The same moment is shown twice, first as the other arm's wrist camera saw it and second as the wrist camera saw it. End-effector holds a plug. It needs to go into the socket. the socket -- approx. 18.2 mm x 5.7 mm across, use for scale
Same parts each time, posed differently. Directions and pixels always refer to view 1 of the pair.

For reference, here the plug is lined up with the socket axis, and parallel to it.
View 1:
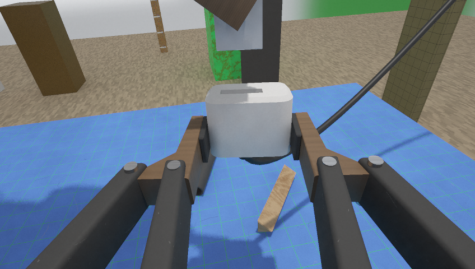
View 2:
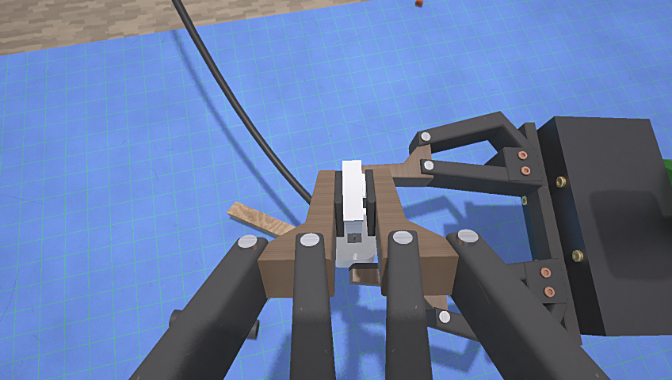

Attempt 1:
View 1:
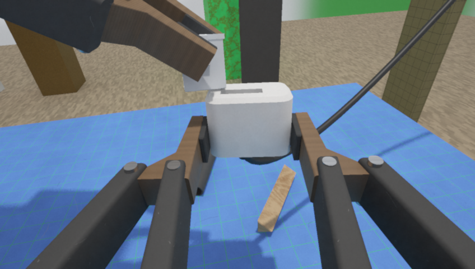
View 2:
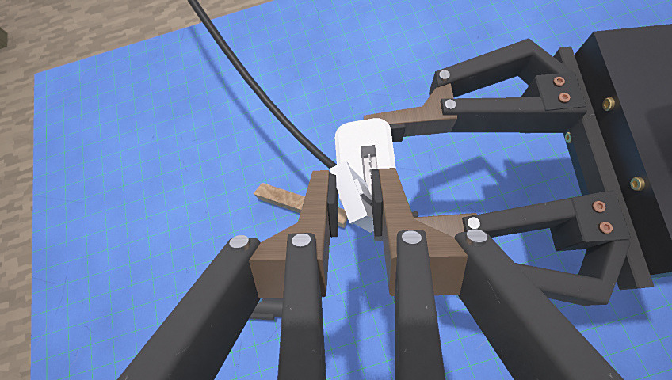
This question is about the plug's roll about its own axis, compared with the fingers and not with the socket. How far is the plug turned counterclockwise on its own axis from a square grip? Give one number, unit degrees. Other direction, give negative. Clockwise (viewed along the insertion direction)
19

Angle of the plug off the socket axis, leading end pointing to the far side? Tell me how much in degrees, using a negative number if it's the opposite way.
-10

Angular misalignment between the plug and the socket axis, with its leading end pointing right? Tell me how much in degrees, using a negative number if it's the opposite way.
0

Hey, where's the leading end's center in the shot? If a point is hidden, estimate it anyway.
(205, 89)

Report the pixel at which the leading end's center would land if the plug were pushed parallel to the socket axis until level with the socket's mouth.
(205, 91)

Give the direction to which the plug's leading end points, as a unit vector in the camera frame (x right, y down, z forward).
[0.06, 0.95, 0.31]

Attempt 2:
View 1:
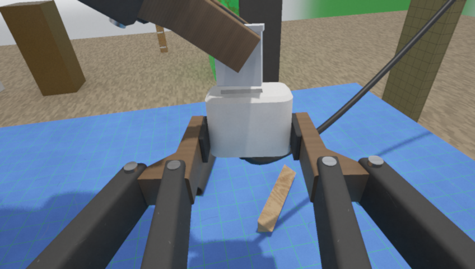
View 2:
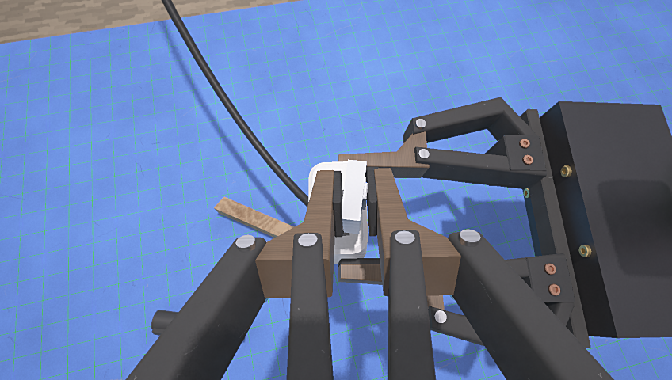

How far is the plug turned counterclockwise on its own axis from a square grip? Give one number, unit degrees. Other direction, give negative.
-8

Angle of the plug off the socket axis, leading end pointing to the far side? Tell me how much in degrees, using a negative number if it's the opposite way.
0

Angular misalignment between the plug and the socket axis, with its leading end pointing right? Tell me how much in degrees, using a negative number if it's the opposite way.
0

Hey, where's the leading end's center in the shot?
(239, 84)

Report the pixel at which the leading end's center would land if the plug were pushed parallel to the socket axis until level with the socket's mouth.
(240, 95)

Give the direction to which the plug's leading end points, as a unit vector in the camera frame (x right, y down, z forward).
[0.05, 0.88, 0.47]

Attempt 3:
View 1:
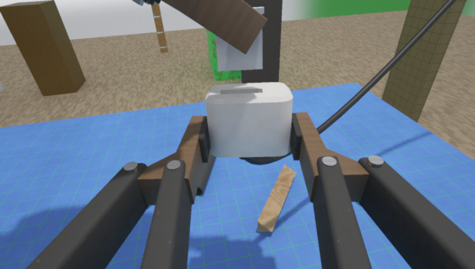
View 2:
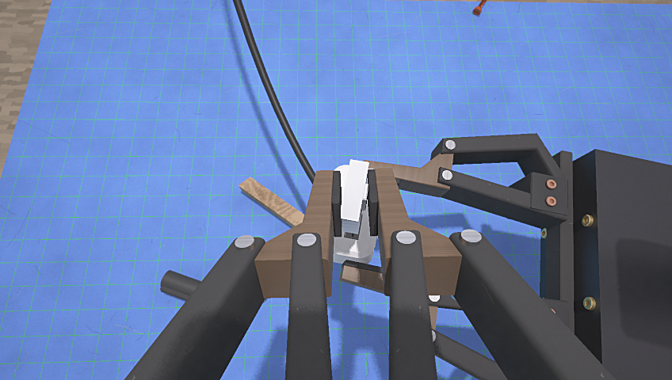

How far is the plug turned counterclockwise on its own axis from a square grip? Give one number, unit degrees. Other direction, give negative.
-12

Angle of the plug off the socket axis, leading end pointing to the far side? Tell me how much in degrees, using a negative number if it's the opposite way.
0

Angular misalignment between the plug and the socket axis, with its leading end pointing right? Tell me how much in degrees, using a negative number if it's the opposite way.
0

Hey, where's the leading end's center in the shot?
(240, 68)

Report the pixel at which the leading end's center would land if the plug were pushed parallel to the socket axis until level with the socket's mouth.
(241, 91)

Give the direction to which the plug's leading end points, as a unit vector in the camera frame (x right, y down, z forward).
[0.05, 0.88, 0.47]

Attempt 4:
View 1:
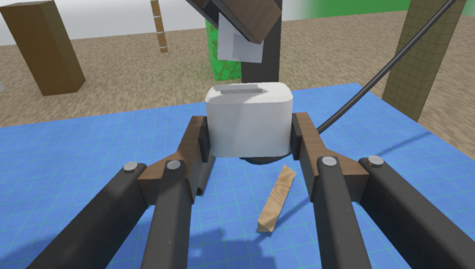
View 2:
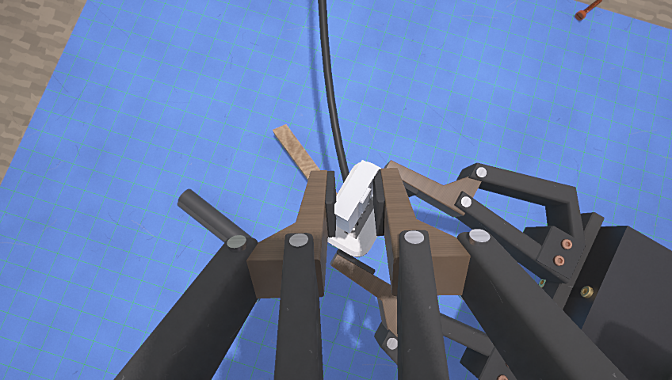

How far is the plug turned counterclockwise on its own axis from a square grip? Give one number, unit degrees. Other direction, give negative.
-32

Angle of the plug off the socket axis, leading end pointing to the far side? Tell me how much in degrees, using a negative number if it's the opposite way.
-4

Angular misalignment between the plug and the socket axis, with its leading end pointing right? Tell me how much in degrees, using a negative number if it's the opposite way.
-7

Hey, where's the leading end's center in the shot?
(239, 60)

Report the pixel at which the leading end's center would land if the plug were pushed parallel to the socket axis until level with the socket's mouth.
(240, 89)

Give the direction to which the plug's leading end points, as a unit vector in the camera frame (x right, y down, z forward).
[-0.07, 0.91, 0.42]
